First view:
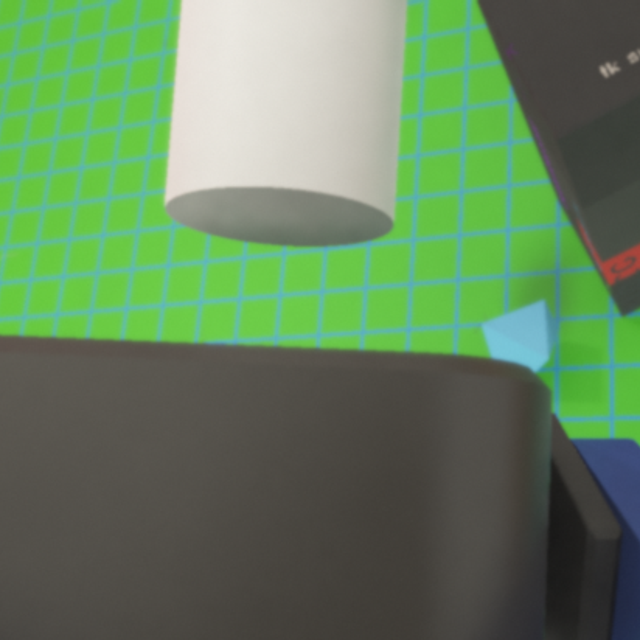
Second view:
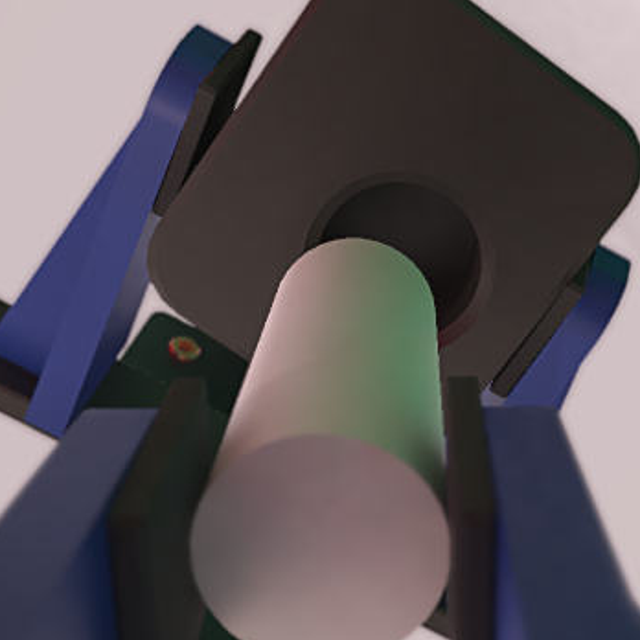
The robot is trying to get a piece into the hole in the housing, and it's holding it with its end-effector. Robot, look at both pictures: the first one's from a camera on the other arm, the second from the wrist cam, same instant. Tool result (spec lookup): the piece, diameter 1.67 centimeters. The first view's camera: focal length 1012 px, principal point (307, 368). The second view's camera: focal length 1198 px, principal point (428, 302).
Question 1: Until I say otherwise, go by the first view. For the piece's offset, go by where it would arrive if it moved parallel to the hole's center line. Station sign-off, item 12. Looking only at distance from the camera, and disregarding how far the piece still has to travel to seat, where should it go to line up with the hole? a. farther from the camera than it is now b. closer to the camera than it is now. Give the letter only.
a
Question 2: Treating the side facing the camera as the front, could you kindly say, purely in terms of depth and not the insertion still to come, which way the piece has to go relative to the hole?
Toward the back
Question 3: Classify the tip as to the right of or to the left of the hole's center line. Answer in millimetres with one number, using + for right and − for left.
-3.1
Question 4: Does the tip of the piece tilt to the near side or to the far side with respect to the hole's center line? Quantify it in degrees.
far side, 0.7 degrees
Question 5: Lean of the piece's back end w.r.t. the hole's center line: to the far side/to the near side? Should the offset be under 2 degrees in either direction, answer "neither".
neither
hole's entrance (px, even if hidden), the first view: (310, 382)
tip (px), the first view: (279, 219)
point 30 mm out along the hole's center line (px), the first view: (334, 6)
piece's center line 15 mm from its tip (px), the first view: (293, 23)
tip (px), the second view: (354, 316)
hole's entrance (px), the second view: (399, 266)
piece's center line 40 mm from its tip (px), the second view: (329, 489)
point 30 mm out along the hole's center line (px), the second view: (397, 354)
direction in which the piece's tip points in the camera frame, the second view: [-0.01, -0.30, 0.95]
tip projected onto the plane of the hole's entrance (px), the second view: (358, 286)
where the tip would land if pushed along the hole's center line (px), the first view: (269, 373)
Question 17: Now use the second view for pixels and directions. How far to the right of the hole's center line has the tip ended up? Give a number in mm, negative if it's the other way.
-4.3
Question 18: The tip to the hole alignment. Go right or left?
right
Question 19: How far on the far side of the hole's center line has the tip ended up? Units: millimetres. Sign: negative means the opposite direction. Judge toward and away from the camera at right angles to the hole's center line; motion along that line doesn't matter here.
+2.7
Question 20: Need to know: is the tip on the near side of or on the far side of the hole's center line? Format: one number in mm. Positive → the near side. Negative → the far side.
-2.7
